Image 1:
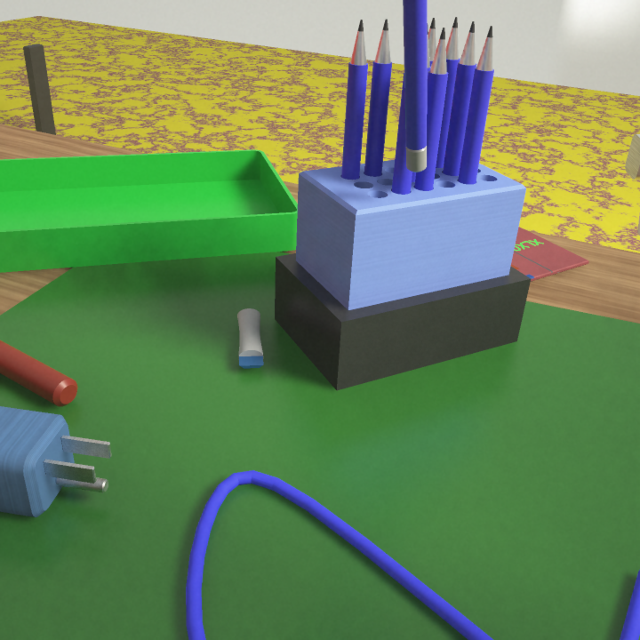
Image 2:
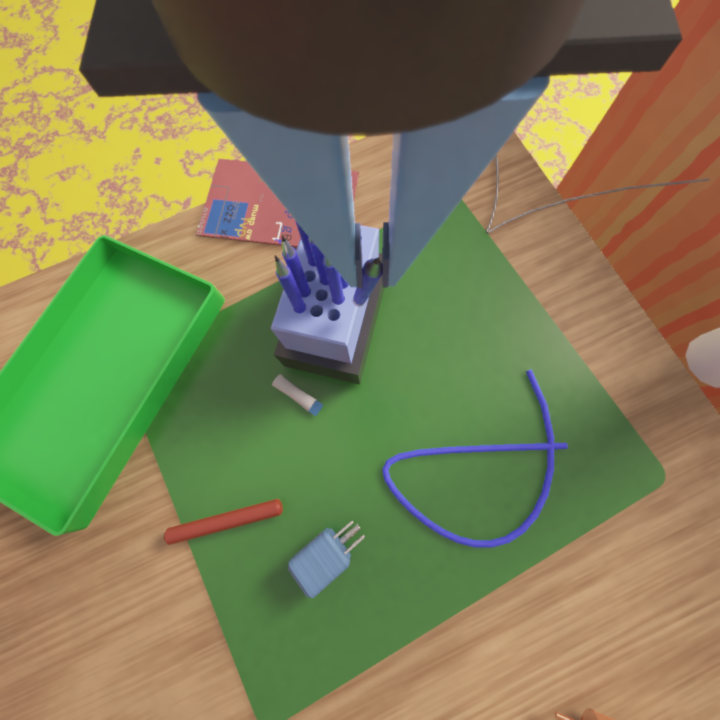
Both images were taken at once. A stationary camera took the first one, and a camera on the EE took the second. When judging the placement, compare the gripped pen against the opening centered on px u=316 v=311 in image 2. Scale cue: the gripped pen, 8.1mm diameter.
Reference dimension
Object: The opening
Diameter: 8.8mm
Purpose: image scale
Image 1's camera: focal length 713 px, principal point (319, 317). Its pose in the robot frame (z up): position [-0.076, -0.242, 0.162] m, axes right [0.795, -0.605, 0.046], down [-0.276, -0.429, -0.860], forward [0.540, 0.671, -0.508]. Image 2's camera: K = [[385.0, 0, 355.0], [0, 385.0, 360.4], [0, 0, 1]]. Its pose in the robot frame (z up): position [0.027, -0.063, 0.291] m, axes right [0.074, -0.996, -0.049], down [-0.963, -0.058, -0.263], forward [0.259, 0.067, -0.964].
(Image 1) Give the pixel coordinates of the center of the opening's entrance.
(363, 185)
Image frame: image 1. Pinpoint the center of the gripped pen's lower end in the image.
(416, 167)
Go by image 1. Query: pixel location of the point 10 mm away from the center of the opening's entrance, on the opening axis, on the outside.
(365, 163)
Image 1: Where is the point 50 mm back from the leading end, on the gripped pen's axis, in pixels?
(415, 48)
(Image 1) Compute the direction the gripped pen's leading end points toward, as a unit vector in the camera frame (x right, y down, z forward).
[0.11, 0.69, 0.71]
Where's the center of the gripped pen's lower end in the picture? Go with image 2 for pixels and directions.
(358, 300)
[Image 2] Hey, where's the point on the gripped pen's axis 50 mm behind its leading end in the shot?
(365, 287)
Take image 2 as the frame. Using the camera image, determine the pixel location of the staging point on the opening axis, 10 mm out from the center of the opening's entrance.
(314, 305)
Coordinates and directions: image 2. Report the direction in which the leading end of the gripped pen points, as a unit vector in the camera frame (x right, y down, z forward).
[-0.05, -0.02, 1.00]
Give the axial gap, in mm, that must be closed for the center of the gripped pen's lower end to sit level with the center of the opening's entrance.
16.1 mm
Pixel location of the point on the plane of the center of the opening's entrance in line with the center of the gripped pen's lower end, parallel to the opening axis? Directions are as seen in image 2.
(359, 310)
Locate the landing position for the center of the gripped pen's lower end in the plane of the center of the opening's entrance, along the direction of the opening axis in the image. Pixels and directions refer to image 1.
(412, 205)
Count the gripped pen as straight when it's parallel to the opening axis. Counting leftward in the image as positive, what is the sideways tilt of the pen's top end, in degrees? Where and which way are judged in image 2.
-2°
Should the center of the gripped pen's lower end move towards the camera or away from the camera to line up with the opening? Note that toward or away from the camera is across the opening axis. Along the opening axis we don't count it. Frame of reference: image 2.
Away
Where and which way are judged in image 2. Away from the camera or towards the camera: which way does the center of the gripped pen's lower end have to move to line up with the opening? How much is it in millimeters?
Away, 6.8 mm
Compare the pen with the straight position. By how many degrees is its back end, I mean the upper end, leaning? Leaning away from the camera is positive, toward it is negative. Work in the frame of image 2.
-18°
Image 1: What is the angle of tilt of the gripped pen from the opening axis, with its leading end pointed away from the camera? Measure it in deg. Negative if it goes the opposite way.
16
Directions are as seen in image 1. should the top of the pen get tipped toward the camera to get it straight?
no
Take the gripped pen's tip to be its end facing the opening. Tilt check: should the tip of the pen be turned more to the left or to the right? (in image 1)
left
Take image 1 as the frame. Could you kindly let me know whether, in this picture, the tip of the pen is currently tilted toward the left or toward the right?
The tip is tilted toward the right.
